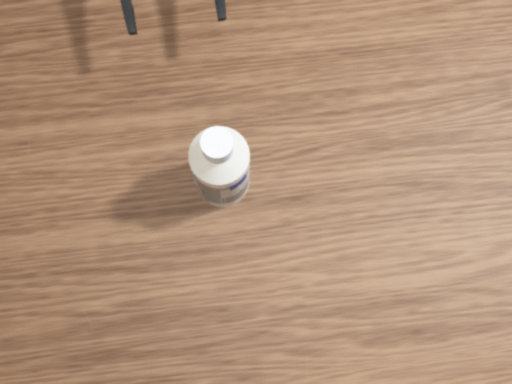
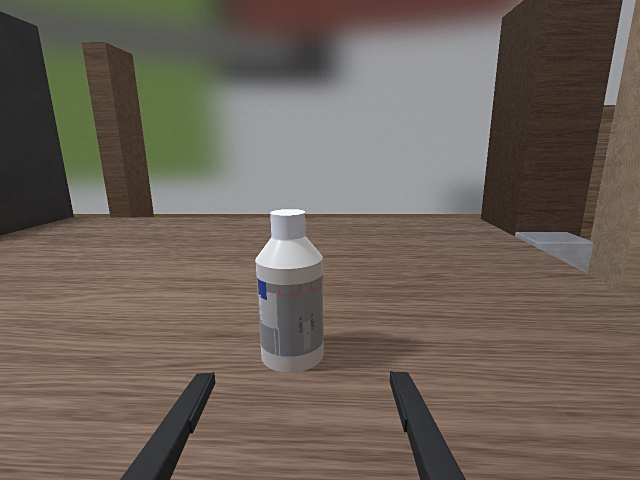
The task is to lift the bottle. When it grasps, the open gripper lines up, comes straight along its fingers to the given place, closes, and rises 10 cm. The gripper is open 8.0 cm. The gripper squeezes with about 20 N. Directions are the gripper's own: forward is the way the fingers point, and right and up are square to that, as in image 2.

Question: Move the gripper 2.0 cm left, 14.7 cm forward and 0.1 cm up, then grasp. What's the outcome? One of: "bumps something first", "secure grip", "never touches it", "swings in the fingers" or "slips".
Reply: secure grip

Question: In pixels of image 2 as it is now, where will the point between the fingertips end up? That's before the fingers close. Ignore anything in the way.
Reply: [288, 268]

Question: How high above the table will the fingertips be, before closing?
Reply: 7.9 cm

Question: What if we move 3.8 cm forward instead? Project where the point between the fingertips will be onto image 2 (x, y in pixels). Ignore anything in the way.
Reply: [305, 334]

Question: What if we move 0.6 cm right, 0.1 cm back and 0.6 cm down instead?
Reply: [315, 389]

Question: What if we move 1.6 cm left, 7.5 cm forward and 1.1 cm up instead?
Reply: [283, 290]

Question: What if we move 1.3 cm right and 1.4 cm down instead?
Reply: [330, 403]

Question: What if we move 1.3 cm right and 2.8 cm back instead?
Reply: [332, 423]

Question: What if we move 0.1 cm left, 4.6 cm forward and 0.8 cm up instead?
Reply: [303, 314]

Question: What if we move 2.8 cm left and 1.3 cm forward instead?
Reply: [246, 361]
